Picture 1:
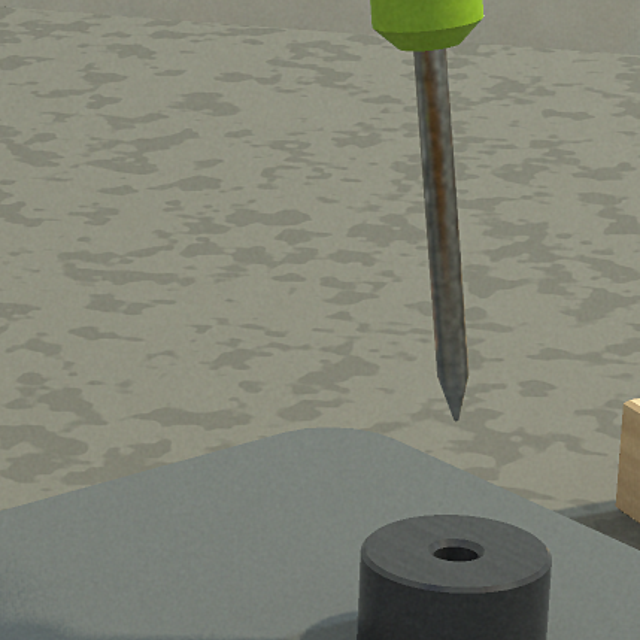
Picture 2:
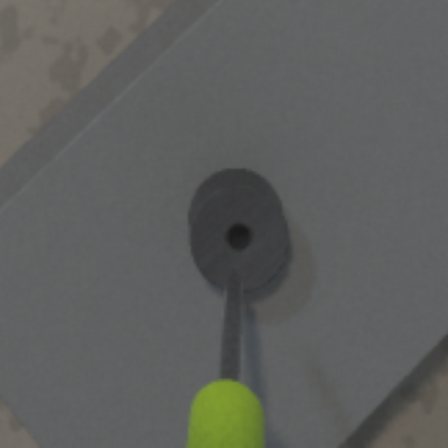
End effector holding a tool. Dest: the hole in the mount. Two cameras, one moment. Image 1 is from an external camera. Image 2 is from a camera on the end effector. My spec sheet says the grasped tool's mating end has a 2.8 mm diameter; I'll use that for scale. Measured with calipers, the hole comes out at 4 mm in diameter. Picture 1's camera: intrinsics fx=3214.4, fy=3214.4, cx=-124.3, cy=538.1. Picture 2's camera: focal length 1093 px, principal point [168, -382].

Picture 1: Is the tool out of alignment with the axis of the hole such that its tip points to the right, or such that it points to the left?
right
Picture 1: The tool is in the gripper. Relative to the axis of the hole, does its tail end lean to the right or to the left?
left
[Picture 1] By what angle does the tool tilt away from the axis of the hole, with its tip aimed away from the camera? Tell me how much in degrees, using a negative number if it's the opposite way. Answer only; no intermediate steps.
-5
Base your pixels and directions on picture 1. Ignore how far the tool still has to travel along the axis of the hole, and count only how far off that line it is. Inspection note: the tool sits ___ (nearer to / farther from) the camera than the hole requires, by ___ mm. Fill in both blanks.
Farther from, 2 mm
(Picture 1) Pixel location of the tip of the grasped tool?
[456, 420]
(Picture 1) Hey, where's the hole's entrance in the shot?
[456, 550]
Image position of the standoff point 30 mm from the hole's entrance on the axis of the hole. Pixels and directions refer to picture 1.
[473, 226]
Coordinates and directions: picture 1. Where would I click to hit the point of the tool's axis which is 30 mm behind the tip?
[432, 81]
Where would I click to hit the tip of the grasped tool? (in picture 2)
[234, 271]
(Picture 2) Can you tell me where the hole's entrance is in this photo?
[239, 239]
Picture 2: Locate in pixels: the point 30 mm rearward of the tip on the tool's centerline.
[228, 393]
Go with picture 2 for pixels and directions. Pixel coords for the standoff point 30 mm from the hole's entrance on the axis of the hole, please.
[253, 319]
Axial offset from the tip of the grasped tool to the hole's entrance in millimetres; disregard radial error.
12 mm
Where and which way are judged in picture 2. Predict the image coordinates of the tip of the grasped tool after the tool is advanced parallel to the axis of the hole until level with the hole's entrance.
[230, 243]
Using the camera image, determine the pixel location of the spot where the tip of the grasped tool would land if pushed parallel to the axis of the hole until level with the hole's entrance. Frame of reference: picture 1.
[449, 542]
